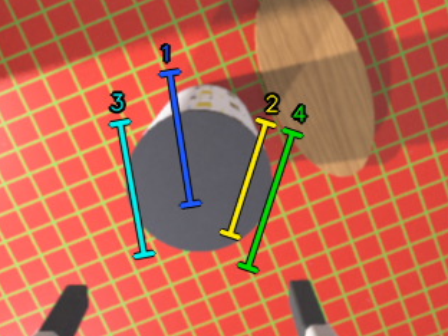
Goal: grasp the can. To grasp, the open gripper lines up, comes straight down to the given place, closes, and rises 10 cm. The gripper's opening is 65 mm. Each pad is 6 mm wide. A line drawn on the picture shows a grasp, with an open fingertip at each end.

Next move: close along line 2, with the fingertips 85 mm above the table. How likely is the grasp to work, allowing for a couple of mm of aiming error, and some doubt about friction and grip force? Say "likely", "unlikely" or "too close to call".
unlikely
